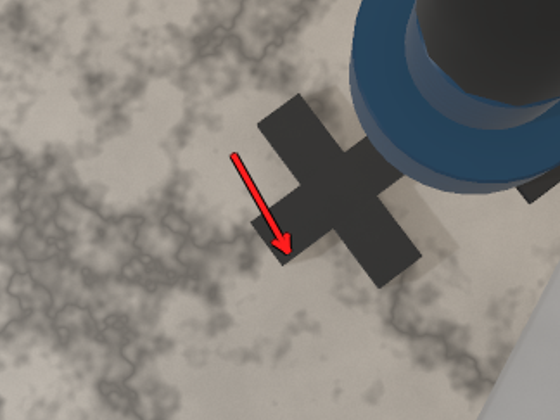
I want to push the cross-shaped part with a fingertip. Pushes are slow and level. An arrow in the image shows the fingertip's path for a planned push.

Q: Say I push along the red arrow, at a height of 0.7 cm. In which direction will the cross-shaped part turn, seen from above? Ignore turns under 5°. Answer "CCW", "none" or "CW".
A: CCW
